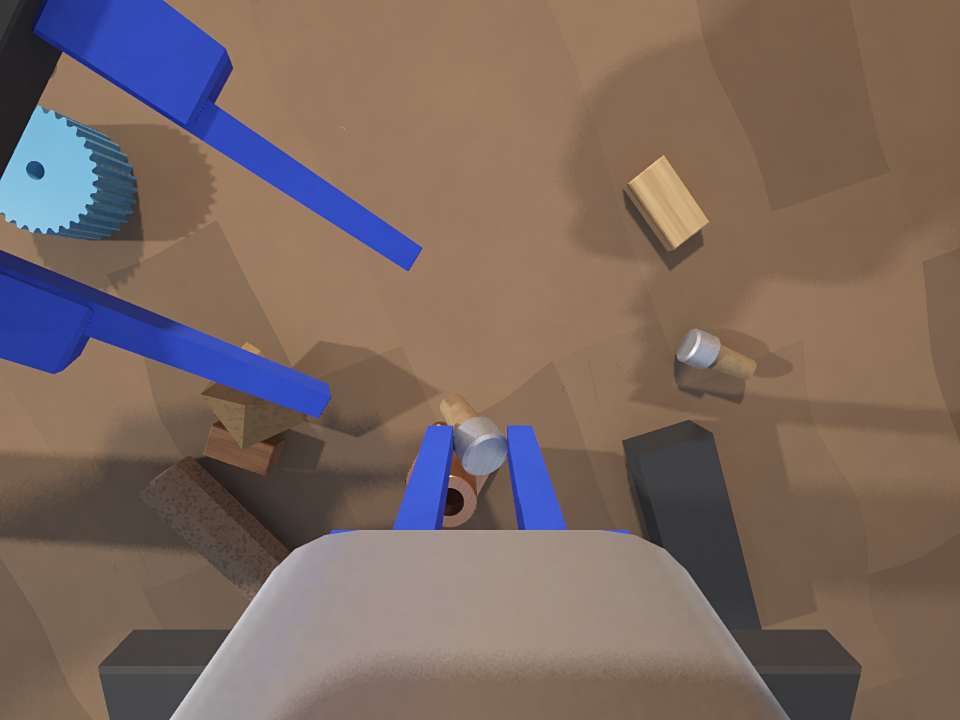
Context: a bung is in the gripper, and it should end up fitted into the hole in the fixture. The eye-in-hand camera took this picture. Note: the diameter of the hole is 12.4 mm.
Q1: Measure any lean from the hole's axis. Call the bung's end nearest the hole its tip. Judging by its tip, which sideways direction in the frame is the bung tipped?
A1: Left
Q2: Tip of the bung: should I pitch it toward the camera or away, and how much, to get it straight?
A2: Away, 15°
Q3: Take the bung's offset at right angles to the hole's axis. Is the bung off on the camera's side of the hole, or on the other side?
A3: the camera's side
